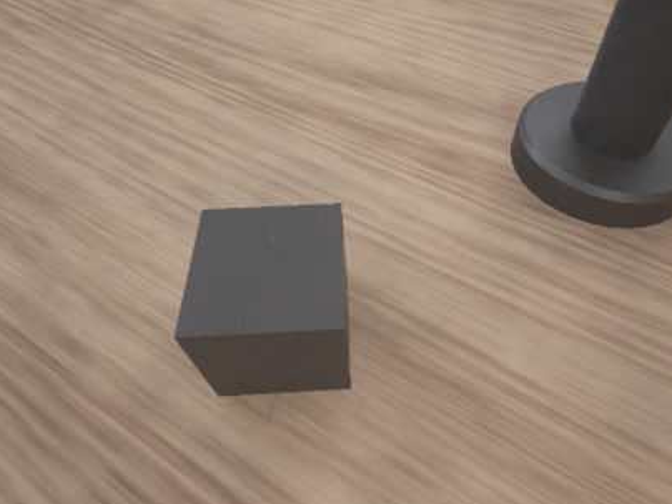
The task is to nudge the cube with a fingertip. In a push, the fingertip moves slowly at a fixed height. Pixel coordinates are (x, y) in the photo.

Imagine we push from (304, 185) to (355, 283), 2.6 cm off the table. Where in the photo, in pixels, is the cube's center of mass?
(278, 301)

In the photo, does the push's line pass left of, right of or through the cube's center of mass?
Right of it

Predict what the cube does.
It slides, and turns clockwise by about 40° (seen from above).
